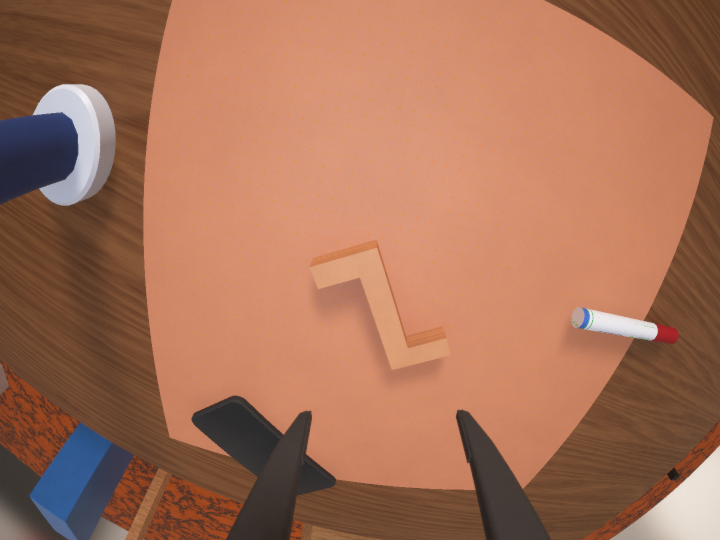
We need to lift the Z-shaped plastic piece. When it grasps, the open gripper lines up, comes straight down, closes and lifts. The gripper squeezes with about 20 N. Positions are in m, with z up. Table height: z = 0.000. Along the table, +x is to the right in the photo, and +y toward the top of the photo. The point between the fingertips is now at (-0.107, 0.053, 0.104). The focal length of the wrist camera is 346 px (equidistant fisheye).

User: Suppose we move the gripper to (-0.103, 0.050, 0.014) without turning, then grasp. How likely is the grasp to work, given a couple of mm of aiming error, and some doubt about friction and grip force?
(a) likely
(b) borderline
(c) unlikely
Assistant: b

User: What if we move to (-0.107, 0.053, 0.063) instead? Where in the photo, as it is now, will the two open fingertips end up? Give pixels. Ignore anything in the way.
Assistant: (322, 356) and (440, 355)

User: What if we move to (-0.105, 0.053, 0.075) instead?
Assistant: (323, 370) and (448, 370)

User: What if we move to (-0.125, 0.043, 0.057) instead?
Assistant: (291, 361) and (404, 363)

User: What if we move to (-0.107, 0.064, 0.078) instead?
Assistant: (317, 356) and (449, 355)
